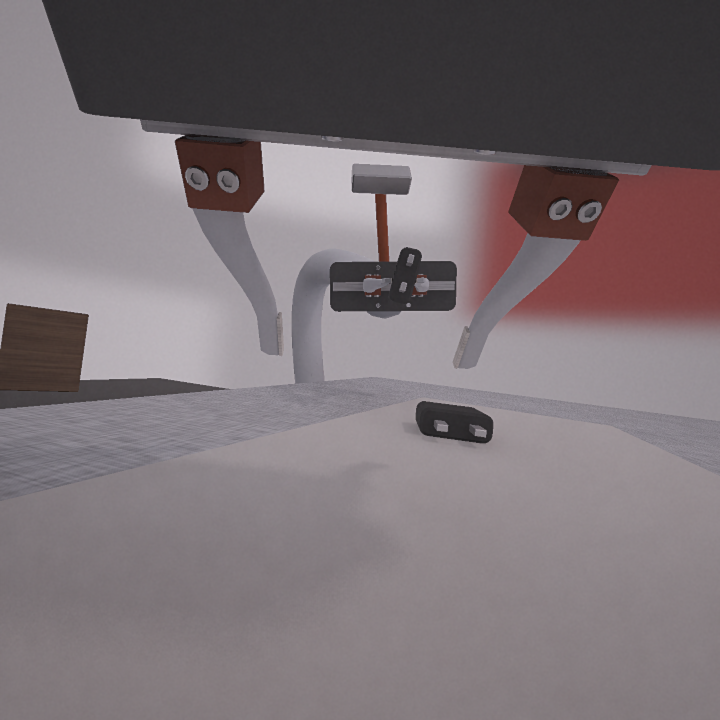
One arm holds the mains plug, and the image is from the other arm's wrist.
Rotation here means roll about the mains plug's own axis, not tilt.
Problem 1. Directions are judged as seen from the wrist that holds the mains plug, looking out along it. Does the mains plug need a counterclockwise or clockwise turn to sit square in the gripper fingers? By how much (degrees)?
clockwise, 15 deg
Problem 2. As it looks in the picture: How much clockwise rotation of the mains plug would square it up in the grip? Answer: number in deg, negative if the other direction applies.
-15
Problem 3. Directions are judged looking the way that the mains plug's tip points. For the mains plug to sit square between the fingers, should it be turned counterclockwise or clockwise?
clockwise
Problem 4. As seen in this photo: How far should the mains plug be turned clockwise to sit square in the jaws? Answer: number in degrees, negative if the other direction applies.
-15
